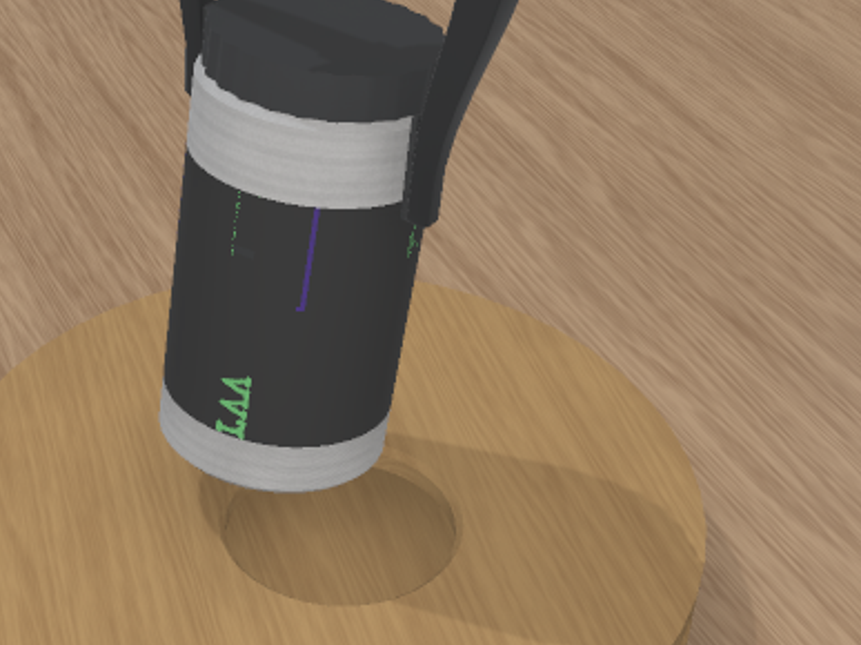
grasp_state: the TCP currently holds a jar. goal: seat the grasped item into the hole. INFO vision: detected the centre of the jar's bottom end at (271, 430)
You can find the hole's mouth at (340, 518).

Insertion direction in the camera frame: [0.02, 0.77, 0.63]
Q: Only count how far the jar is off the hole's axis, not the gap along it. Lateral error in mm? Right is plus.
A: -20.3 mm
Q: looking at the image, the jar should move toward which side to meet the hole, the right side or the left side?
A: the right side
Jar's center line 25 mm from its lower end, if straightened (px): (270, 362)
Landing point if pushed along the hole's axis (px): (271, 476)
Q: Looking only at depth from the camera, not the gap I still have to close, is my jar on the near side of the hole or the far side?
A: It's on the far side.
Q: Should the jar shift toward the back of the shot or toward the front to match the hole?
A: Toward the front
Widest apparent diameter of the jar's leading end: 212 px
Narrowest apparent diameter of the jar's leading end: 115 px
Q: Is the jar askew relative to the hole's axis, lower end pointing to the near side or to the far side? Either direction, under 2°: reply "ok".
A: Near side
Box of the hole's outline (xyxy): [225, 444, 455, 600]
